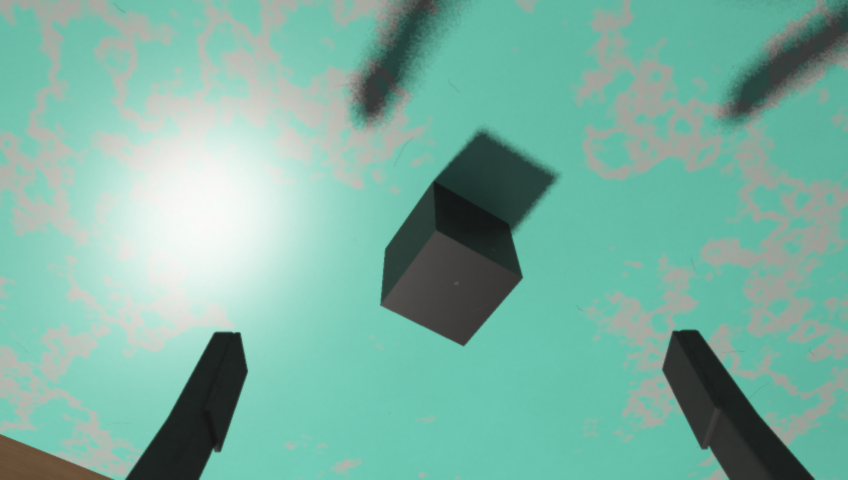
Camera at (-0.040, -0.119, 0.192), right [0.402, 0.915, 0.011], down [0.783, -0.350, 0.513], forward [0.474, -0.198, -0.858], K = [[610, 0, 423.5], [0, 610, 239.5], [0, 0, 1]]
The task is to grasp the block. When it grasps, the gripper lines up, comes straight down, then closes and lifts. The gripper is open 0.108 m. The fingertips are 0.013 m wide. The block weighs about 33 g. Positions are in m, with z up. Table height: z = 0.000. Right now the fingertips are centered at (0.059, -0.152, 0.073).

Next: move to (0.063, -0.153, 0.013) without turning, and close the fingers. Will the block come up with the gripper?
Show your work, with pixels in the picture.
Open fingertips: (292, 241) and (606, 240)
Their height above the table: 0.013 m
Way in: clear.
The fingers overlap it by 0.022 m from their tips.
Width at the pads: 0.041 m
Once gripped, the pads press on it about 10° from head-on.
Weight: about 33 g
Center of mass: (448, 262), 0.007 m horizontally from the middle of where it's gripped
The pads can hold that.
Answer: Yes
